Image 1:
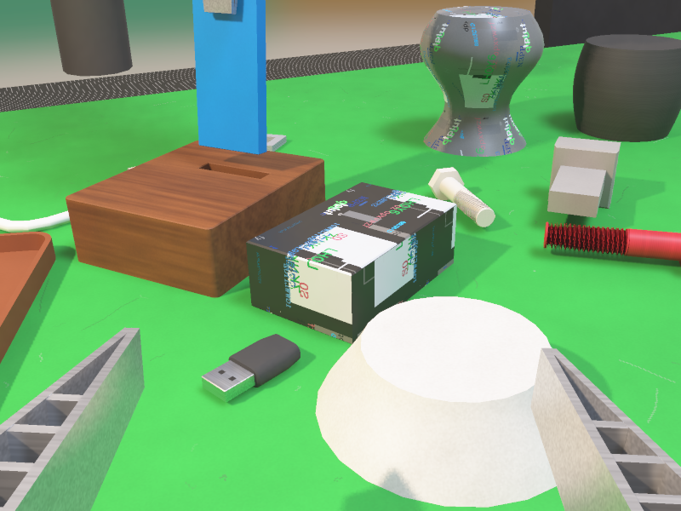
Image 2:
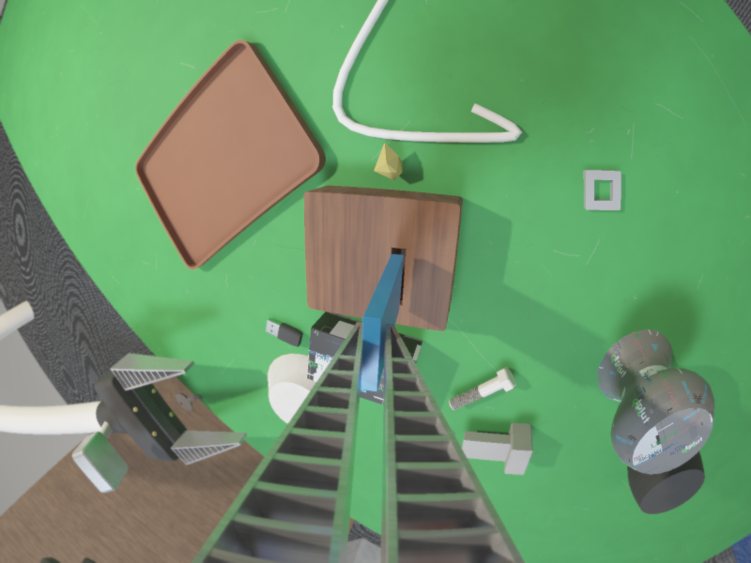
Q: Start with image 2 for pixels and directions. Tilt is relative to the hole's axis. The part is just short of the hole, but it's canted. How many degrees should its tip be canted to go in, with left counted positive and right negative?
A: -6°
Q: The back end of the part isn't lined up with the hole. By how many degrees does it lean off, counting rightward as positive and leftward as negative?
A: +6°
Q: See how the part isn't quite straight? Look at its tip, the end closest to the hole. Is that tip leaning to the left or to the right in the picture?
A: Left
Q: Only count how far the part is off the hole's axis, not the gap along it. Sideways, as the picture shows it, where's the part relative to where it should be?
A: Too far right
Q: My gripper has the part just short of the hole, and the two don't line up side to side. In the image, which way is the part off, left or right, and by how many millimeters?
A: Right, 1 mm
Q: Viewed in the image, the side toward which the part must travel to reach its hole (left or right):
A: Left
